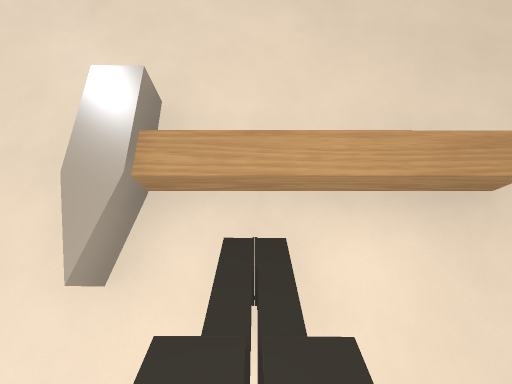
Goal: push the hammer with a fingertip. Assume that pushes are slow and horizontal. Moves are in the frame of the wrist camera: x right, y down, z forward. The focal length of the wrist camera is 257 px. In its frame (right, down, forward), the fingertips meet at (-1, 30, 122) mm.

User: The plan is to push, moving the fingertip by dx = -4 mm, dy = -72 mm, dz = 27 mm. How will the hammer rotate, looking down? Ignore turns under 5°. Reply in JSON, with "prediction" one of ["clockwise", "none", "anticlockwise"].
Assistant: {"prediction": "anticlockwise"}
